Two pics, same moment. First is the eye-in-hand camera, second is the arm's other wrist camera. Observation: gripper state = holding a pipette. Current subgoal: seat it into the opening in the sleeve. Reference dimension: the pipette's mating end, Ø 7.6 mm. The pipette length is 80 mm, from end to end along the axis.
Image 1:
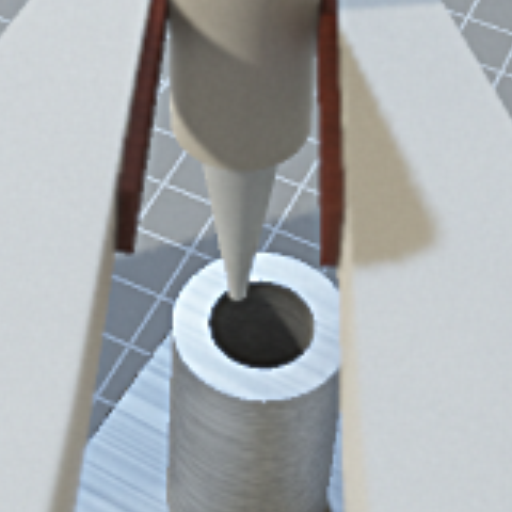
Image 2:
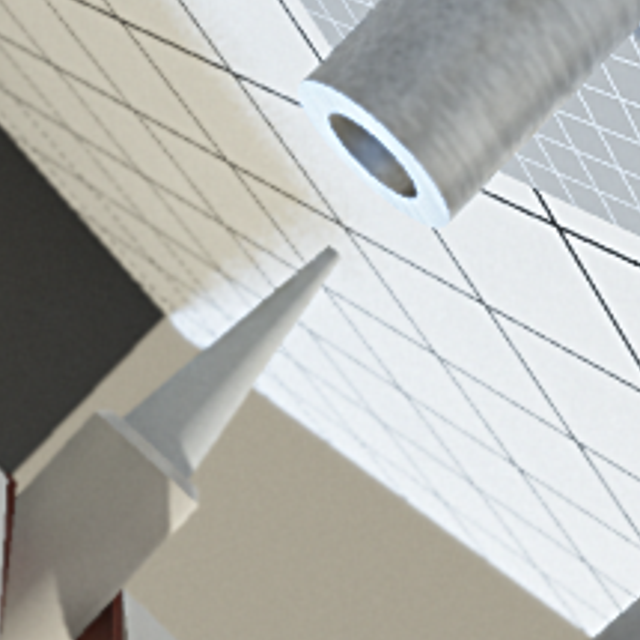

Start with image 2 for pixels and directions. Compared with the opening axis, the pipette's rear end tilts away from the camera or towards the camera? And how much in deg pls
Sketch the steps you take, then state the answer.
If it were straight, the pipette would be seen about 79° from end-on
It's seen about 80° from end-on
Its rear end leans 80 - 79 = 1° away from the camera, so its tip points towards the camera
Answer: 1° away

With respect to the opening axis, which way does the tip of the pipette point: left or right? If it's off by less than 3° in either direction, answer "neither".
neither

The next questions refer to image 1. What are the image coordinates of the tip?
[237, 293]

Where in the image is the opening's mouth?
[261, 324]

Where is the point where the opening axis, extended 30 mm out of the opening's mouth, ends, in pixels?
[281, 110]

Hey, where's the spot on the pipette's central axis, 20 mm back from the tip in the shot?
[240, 144]

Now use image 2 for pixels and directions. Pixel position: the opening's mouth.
[372, 155]

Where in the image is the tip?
[334, 251]

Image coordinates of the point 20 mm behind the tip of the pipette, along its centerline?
[171, 430]

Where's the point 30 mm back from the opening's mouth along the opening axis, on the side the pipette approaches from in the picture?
[124, 413]

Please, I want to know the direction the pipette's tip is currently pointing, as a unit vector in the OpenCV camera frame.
[0.67, -0.74, -0.05]

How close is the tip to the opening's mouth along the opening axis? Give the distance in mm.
8.4 mm

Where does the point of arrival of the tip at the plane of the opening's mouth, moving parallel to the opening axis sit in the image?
[405, 178]

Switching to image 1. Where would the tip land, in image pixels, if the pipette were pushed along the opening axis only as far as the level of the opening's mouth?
[233, 347]
